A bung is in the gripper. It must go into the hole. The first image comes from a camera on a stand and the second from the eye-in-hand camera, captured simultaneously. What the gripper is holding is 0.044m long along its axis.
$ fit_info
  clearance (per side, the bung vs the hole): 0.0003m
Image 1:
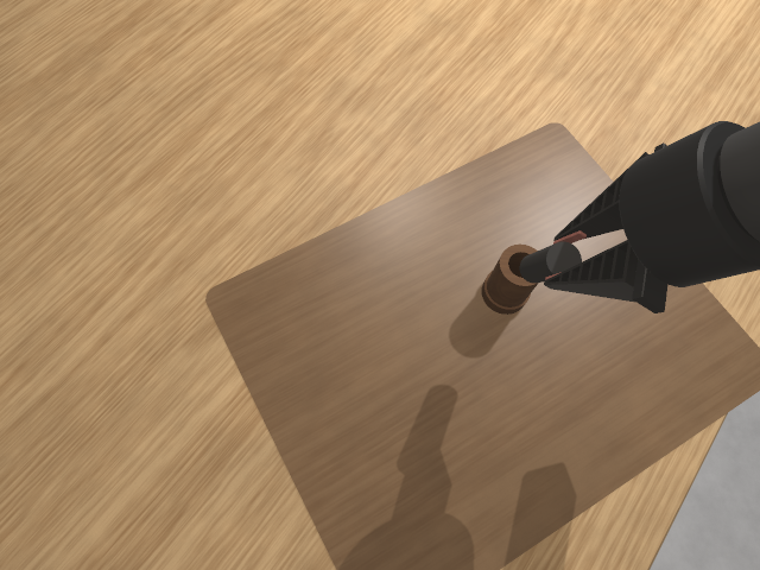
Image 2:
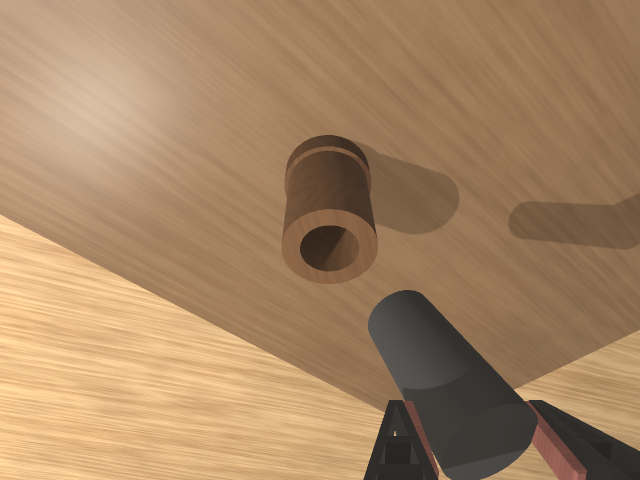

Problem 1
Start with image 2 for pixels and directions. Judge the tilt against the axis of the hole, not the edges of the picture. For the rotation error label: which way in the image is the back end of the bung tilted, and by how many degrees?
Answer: Right, 17°
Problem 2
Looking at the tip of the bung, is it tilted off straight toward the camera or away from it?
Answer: Away
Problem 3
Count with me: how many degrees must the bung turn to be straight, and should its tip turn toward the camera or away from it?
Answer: 9 degrees, toward the camera.
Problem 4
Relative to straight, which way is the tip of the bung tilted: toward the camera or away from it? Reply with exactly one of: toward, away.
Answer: away
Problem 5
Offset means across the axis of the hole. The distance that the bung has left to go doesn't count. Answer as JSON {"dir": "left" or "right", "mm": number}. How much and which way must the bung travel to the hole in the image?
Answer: {"dir": "left", "mm": 21}
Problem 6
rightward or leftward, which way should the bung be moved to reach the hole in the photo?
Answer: leftward
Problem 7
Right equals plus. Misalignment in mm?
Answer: 21 mm
